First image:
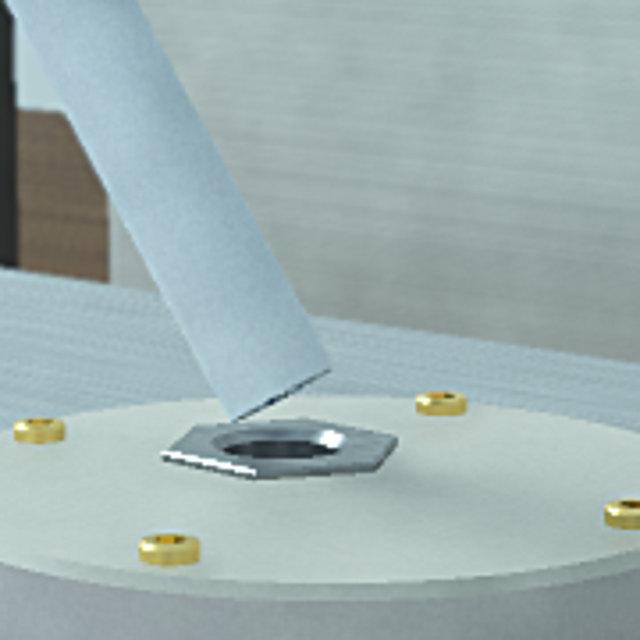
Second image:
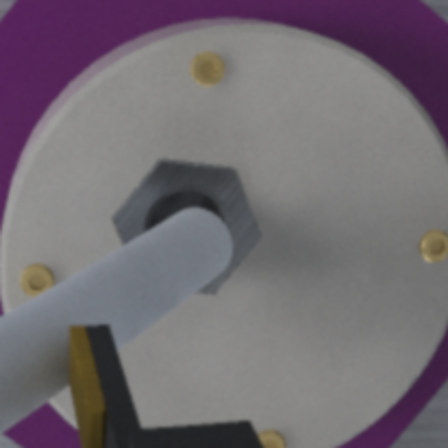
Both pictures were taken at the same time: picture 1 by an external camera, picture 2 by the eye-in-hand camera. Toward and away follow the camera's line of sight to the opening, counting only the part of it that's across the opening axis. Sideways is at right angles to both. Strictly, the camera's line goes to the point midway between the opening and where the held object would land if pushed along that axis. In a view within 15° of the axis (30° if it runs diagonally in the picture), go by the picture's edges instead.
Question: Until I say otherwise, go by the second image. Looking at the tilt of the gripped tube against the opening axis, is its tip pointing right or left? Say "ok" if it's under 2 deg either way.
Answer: Right
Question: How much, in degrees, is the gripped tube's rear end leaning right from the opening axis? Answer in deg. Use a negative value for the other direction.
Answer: -30
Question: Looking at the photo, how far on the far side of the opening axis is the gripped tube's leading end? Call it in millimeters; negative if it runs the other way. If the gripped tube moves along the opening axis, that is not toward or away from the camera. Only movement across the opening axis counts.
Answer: 1.9
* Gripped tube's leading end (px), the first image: [283, 395]
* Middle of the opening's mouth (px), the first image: [281, 443]
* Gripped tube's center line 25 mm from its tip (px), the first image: [186, 215]
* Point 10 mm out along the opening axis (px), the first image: [281, 362]
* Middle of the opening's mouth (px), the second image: [187, 228]
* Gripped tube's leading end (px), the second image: [198, 243]
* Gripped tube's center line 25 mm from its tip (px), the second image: [136, 285]
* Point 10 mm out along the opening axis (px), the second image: [193, 241]
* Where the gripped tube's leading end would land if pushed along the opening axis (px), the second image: [194, 235]
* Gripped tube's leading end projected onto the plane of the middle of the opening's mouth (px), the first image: [283, 446]
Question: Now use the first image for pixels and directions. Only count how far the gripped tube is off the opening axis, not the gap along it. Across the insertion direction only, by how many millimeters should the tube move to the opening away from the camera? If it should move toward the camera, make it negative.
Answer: +1.9 mm
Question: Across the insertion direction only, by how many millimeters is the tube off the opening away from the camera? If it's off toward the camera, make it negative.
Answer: -1.9 mm
